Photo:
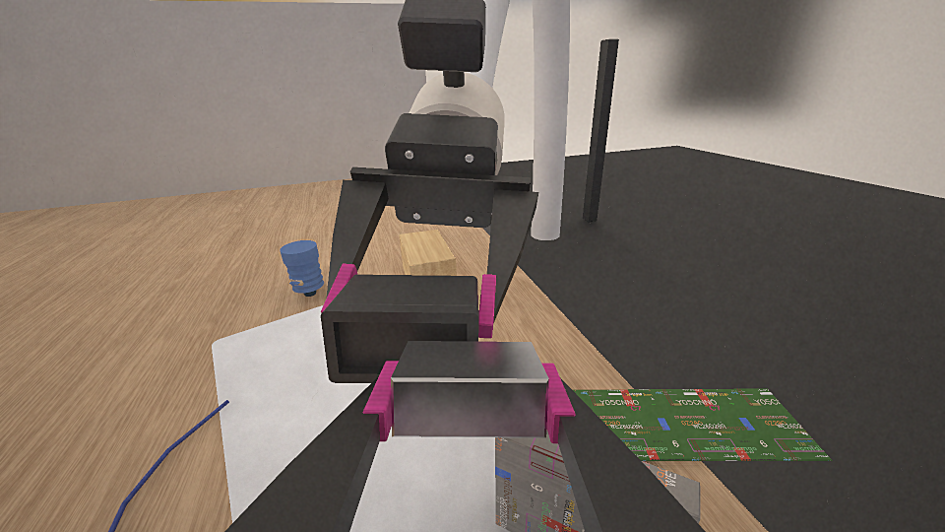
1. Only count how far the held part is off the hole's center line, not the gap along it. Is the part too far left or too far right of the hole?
right

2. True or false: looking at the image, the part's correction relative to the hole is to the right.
False

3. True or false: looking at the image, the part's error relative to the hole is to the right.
True

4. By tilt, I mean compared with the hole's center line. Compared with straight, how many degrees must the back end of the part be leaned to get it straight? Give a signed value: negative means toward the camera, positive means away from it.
+11°

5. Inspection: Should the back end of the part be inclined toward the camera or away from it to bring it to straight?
The back end should be inclined 11° away from the camera.
